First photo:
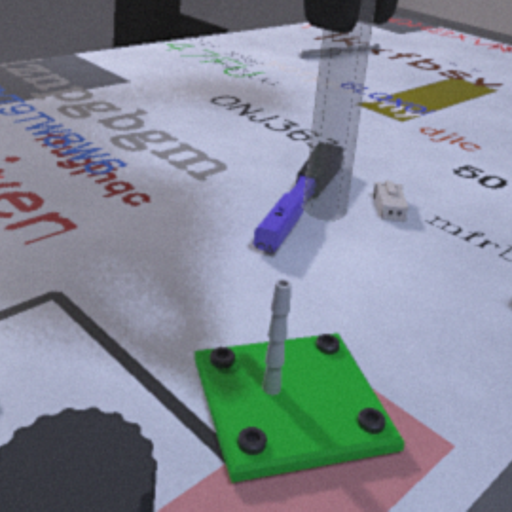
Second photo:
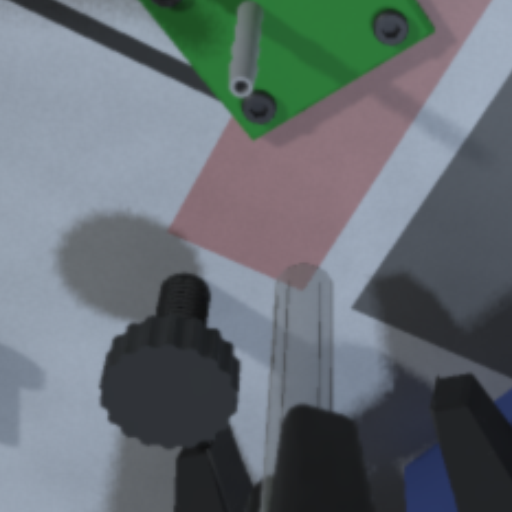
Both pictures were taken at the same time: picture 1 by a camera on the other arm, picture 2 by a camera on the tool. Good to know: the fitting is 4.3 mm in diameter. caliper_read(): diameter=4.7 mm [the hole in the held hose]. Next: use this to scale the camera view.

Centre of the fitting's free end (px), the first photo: (283, 283)
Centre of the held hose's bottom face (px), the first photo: (324, 210)
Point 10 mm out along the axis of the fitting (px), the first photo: (287, 242)
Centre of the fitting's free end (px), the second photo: (241, 87)
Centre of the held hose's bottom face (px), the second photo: (304, 286)
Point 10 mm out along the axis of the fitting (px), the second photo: (237, 118)
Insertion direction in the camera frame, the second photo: [-0.05, -0.59, 0.80]
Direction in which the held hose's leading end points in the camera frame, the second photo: [-0.05, -0.59, 0.80]
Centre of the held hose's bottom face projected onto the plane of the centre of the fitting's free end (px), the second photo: (307, 184)
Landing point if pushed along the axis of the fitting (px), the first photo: (307, 341)
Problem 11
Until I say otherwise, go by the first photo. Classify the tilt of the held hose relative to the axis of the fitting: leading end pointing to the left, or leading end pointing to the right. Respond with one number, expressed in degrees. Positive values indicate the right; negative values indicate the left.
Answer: 0.0
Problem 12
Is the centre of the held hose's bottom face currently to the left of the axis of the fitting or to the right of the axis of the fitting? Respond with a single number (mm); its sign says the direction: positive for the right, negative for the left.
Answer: 6.4
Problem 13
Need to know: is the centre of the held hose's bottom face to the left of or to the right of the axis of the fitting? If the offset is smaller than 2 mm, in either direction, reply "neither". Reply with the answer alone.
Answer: Right
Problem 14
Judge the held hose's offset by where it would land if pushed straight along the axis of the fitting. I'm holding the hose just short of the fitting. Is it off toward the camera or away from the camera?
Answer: It's off toward the camera.
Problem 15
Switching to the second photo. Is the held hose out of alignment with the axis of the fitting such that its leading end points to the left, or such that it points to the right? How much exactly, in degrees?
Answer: 0.0°
